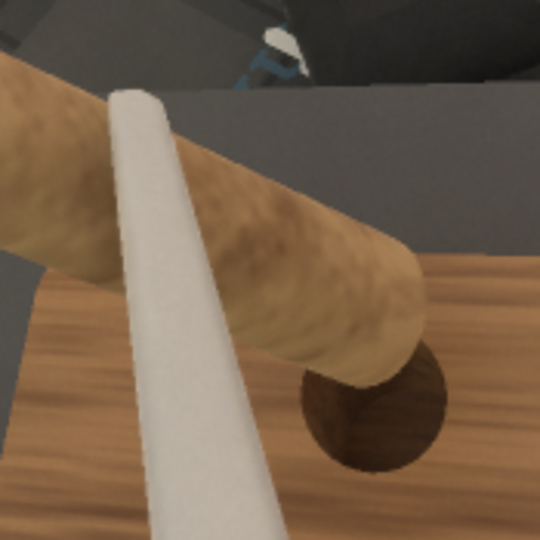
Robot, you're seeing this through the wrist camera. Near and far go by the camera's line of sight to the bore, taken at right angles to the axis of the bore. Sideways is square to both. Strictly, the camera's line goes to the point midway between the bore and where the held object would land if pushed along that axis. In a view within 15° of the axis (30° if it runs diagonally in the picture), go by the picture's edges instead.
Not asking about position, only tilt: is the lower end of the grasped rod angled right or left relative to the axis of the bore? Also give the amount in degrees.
Right, 25.8°
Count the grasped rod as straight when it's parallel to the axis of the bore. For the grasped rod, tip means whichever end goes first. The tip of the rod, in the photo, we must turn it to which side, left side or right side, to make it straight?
left
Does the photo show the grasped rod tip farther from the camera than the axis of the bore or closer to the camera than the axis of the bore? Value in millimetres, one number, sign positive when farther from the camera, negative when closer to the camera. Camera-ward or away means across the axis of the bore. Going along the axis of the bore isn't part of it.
2.3
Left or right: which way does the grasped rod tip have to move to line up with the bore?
Left
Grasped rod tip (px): x=367, y=308
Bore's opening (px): x=372, y=394
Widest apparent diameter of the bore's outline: 152 px
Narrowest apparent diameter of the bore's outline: 145 px
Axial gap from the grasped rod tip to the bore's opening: 11.3 mm
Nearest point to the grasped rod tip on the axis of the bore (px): x=345, y=349
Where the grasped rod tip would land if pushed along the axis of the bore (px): x=392, y=355
